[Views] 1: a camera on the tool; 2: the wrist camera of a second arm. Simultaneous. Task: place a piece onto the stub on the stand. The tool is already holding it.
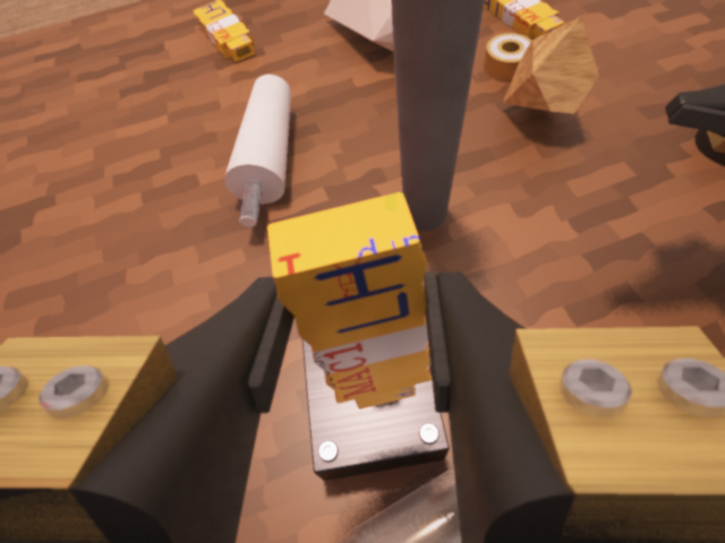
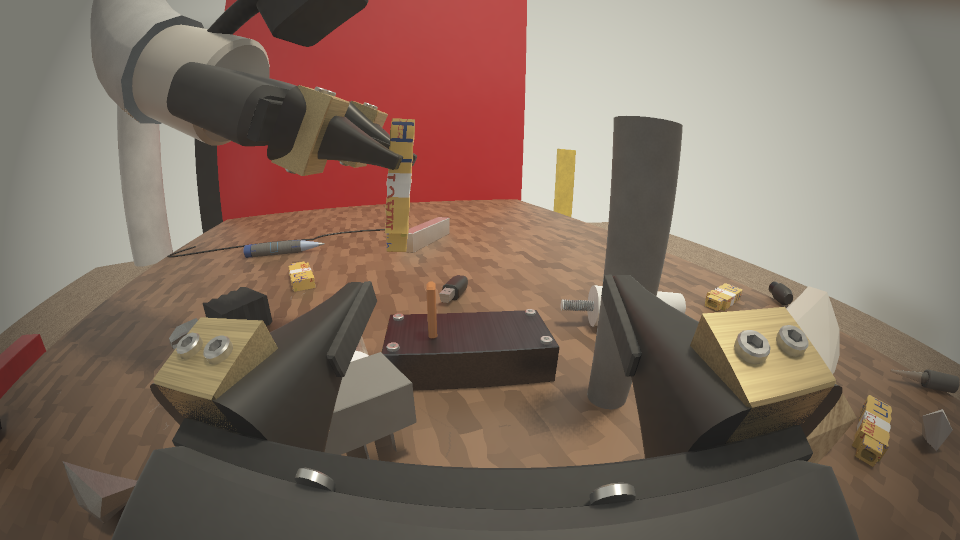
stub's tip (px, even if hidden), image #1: (376, 352)
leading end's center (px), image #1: (383, 385)
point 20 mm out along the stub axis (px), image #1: (372, 324)
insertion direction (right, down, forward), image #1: [0.08, 0.51, 0.85]
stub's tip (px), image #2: (430, 284)
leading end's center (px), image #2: (397, 248)
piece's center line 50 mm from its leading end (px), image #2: (402, 139)
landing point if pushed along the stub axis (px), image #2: (399, 285)
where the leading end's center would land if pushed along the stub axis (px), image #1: (386, 405)
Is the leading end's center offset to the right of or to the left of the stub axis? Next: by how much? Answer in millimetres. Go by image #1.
0 mm
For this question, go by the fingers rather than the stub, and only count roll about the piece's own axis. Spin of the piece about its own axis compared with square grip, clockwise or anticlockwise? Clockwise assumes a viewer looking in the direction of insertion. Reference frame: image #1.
anticlockwise
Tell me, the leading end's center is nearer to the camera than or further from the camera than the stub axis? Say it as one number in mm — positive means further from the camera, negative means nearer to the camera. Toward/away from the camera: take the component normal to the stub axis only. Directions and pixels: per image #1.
-15
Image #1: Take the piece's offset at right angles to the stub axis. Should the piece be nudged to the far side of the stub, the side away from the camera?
Yes
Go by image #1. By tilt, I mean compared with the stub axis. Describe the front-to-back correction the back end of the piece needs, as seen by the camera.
Leaning toward the camera
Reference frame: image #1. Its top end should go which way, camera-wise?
Toward the camera.
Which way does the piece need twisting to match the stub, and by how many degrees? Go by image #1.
Clockwise, 3°
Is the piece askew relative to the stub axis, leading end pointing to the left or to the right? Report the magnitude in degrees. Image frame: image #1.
right, 3°
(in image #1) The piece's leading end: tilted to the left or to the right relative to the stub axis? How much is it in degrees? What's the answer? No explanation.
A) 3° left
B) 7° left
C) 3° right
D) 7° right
C
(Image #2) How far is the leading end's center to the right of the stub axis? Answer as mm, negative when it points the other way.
-15
